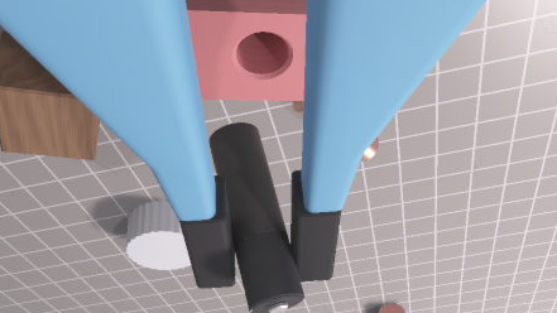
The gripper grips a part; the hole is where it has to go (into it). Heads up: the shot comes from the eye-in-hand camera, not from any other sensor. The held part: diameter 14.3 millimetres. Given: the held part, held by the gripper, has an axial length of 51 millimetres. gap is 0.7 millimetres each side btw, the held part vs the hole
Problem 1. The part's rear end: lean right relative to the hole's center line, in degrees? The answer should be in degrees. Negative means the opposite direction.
10.2
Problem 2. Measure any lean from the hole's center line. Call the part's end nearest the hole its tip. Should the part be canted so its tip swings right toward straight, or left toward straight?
Right
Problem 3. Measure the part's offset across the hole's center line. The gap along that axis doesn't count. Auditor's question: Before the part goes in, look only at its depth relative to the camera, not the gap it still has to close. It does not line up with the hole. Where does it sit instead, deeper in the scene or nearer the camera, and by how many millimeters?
Deeper in the scene, 7 mm
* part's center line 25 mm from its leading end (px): [254, 215]
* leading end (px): [233, 136]
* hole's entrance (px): [262, 56]
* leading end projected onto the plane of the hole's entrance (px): [231, 75]
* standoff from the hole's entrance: 25 mm
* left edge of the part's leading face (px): [208, 141]
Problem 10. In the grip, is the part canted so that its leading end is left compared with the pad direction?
yes
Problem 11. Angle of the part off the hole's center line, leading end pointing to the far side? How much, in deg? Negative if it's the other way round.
-10.7
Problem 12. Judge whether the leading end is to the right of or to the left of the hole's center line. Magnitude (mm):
10 mm left
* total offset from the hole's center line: 12 mm
